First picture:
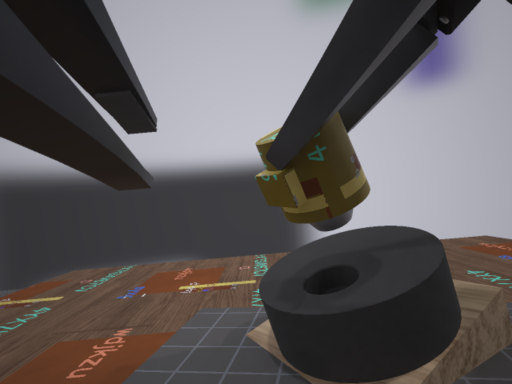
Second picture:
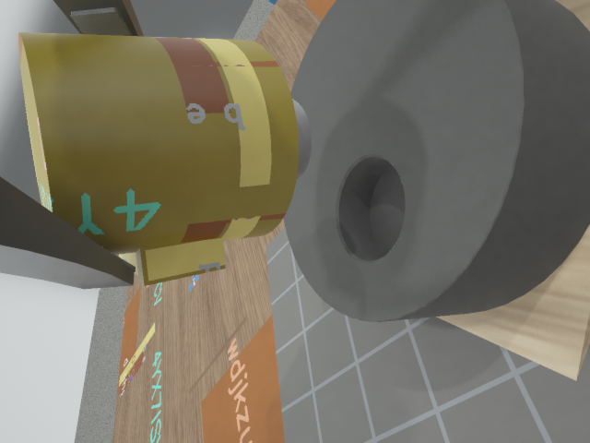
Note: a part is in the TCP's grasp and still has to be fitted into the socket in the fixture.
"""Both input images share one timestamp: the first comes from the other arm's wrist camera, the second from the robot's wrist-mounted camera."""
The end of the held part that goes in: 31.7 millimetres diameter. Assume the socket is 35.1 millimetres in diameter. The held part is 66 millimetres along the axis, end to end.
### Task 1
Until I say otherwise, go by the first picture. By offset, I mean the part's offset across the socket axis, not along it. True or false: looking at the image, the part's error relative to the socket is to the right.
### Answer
True

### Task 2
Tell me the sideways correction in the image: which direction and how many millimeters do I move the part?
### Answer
Left, 13.1 mm

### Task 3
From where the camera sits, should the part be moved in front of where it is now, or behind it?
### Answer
in front

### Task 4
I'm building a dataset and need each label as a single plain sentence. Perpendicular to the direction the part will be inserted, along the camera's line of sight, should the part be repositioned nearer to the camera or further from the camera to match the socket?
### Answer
It should be repositioned nearer to the camera.

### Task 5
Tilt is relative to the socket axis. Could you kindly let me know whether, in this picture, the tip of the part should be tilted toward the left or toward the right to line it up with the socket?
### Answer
The tip should be tilted toward the left.

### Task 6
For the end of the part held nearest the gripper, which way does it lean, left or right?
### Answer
left

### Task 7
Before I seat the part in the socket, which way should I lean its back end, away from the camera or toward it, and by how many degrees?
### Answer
Away from the camera, by 10 degrees.

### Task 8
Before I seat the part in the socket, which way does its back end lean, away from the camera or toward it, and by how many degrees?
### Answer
Toward the camera, by 10 degrees.

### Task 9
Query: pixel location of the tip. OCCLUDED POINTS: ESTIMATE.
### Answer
(333, 220)

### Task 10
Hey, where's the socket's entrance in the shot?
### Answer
(330, 278)

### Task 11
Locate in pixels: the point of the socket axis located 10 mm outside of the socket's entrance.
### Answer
(325, 263)

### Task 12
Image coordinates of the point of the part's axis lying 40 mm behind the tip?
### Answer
(310, 165)

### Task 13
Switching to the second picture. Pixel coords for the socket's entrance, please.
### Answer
(366, 208)

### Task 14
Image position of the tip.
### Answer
(288, 140)

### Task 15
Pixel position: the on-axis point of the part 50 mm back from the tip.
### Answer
(112, 149)

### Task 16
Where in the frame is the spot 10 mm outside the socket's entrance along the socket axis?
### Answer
(342, 207)

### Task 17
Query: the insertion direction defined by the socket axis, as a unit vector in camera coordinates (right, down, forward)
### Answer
[0.88, 0.04, 0.48]

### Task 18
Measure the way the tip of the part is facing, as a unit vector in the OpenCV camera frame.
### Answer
[0.84, -0.14, 0.53]

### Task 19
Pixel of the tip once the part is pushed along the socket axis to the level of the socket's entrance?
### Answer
(368, 152)

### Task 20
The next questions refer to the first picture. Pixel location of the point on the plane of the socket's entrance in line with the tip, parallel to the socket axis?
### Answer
(347, 264)

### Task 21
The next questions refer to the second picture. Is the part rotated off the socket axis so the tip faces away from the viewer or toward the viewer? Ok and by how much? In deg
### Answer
away, 5°

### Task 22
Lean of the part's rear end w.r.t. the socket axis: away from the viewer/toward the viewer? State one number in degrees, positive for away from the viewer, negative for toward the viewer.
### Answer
-5
